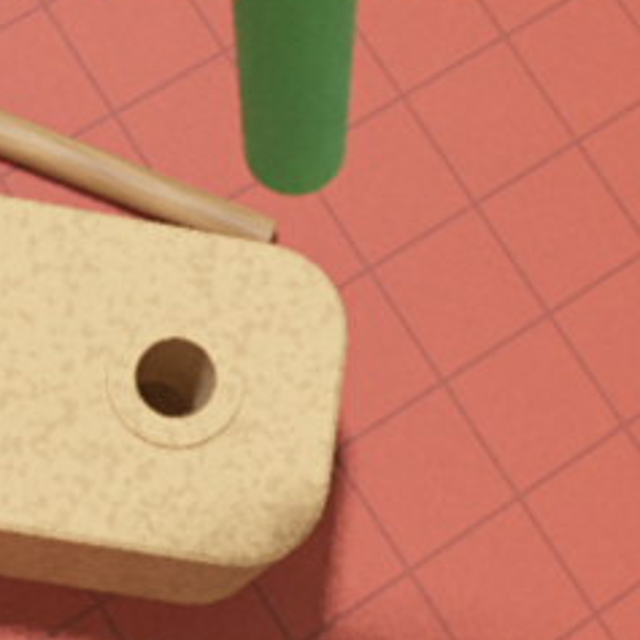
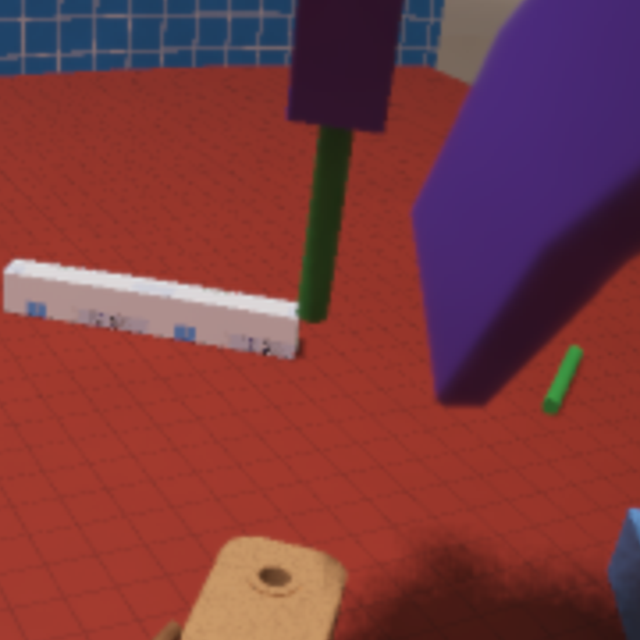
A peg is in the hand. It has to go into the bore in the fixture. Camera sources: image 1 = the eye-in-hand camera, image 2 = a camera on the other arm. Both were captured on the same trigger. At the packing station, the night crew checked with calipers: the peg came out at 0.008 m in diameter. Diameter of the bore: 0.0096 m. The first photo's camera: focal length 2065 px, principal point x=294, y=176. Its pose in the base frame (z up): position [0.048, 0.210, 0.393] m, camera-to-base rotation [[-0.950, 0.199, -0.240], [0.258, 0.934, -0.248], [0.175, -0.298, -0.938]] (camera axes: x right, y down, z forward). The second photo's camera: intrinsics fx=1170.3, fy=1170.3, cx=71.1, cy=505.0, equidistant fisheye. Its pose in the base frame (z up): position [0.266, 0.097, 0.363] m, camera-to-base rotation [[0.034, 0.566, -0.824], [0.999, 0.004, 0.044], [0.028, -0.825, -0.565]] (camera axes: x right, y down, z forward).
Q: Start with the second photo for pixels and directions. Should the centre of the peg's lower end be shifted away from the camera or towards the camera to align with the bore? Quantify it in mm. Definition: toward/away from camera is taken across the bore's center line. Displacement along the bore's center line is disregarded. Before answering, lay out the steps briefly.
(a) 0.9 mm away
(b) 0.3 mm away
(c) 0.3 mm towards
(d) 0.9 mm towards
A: The second photo: tip at x=311, y=313, bore at x=274, y=576
The first photo: tip at x=294, y=146, bore at x=175, y=377
Let g be the gap along the axis, d the offset away from the second photo's camera, and s the offset to the right in the second photo
s ≈ -0.7 mm
In the second photo it looks 65.2 mm out along the axis: 0.8 g + 0.6 d = 65.2
In the first photo it looks -1.1 mm across the axis (right is positive): 0.88 d + 0.47 s = -1.1
Solving: g = 82.2 mm, d = -0.9 mm
=> a
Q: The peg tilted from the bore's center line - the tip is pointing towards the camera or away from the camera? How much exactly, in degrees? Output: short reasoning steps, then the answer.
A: If it were straight, the peg would be seen about 66° from end-on
It's seen about 56° from end-on
Its back end leans 66 - 56 = 10° towards the camera, so its tip points away from the camera
=> 10 deg away
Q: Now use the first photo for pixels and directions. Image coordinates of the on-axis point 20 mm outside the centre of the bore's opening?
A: x=198, y=338
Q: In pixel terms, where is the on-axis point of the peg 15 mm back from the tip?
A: x=294, y=79
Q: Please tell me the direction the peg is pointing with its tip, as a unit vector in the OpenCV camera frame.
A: [0.00, 0.30, 0.95]
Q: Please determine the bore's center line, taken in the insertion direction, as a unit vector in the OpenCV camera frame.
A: [-0.17, 0.30, 0.94]
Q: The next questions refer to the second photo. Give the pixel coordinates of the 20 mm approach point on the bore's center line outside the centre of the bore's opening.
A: x=284, y=519
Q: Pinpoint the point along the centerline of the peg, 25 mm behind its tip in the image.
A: x=323, y=227
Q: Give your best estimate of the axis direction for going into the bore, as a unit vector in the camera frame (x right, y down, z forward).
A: [-0.03, 0.82, 0.56]
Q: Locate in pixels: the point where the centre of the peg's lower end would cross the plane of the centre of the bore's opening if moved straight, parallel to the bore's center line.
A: x=272, y=578
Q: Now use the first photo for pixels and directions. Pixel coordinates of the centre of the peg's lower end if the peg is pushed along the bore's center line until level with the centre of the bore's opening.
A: x=168, y=371
